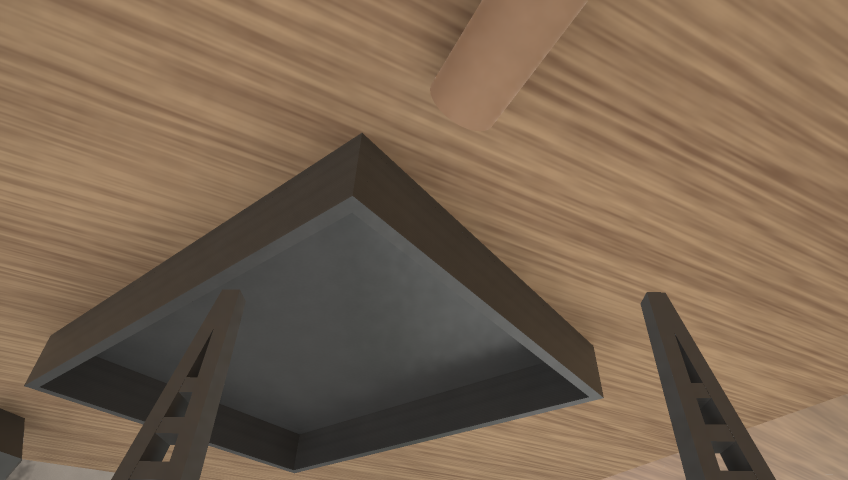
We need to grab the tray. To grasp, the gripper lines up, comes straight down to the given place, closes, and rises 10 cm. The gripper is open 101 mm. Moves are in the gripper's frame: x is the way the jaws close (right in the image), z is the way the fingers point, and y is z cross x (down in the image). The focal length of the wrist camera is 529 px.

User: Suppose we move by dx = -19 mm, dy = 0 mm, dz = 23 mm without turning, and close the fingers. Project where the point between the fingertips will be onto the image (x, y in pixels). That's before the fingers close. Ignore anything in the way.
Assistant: [371, 227]

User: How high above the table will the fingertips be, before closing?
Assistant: 8 mm

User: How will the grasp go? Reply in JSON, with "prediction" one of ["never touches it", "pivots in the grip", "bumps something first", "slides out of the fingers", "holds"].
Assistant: {"prediction": "slides out of the fingers"}

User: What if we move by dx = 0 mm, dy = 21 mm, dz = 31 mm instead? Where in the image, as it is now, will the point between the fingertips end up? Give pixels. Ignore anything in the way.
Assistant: [441, 250]

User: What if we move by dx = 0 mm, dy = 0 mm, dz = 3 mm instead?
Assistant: [440, 287]

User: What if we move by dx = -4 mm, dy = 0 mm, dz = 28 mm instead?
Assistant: [428, 214]

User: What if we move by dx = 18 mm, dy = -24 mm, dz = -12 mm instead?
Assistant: [530, 283]
